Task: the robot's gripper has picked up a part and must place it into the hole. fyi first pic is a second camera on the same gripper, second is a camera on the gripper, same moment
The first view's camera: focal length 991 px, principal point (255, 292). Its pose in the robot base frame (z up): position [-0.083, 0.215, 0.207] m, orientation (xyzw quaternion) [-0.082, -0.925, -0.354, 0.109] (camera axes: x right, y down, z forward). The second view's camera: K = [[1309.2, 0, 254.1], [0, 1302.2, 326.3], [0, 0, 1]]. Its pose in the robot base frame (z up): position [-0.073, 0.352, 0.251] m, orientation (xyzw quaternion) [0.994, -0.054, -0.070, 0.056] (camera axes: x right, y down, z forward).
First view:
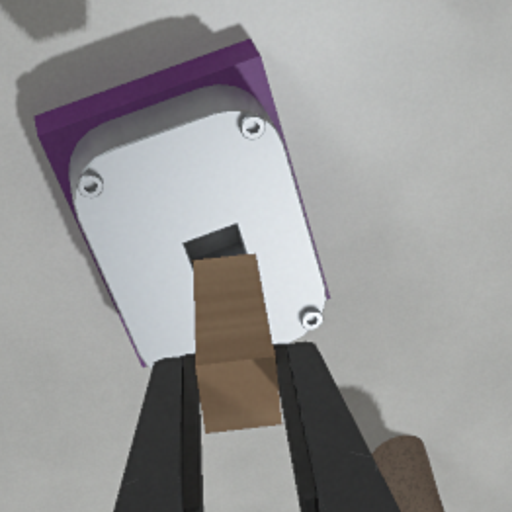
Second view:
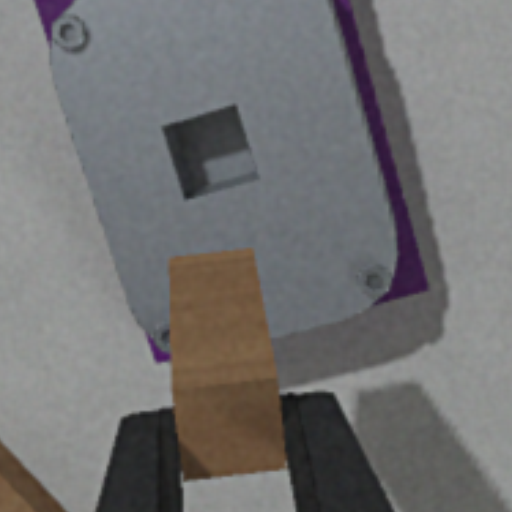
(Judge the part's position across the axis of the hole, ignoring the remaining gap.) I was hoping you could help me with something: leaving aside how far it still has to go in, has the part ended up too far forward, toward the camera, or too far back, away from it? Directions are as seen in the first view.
forward
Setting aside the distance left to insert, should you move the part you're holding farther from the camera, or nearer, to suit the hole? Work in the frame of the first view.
Farther
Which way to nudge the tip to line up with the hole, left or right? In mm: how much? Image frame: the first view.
right, 0.3 mm
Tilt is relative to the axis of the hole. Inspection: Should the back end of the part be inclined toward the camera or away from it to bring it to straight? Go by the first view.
The back end should be inclined 11° away from the camera.
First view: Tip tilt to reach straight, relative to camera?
11° toward the camera.
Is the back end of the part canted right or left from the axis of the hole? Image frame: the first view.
left
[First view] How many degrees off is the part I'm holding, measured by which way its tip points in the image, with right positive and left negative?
6°
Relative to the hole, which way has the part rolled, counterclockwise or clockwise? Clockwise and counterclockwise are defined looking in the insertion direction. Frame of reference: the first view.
clockwise
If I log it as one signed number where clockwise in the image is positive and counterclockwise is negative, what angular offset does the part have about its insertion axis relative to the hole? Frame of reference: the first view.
12°
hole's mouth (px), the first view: (218, 256)
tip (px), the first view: (228, 285)
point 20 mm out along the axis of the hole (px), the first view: (236, 303)
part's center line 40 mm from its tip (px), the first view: (239, 391)
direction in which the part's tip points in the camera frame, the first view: [-0.07, -0.40, 0.91]
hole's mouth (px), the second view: (210, 153)
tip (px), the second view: (215, 291)
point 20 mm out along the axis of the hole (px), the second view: (193, 170)
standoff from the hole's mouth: 35.7 mm
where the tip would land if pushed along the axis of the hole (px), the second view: (241, 241)
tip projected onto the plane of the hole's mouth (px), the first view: (195, 199)
